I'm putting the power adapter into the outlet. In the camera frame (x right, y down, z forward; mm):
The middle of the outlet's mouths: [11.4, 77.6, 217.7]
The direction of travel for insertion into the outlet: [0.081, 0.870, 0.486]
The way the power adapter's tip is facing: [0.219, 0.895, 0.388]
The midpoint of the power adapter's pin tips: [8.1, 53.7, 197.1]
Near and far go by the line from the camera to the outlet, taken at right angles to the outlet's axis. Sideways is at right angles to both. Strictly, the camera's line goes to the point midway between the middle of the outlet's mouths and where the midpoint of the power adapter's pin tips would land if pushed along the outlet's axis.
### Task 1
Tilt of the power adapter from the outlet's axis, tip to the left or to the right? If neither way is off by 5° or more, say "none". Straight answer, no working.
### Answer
Right
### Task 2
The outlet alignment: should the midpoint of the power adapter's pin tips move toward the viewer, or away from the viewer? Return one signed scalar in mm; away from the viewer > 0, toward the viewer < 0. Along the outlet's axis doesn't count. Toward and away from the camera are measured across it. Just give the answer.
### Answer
6.3
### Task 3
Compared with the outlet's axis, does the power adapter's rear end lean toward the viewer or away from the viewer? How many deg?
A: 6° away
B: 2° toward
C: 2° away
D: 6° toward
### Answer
A
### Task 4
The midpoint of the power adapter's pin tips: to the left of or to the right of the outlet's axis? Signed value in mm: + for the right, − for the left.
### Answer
-0.8
